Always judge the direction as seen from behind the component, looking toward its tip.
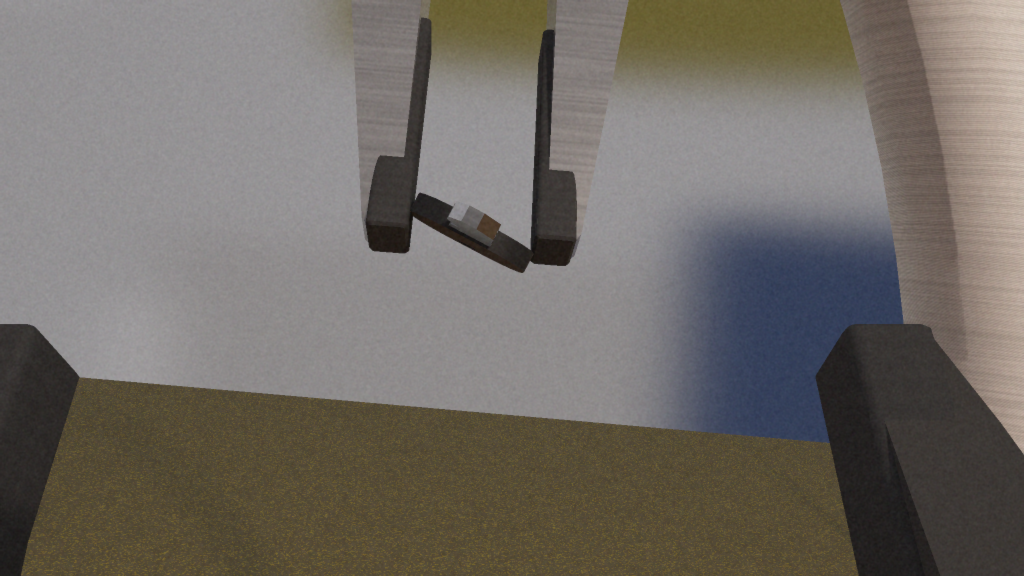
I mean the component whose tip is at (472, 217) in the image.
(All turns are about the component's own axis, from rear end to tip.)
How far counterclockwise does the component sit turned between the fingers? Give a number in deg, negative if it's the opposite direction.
+23

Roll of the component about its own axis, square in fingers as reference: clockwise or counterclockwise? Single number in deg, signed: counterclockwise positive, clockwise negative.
+23
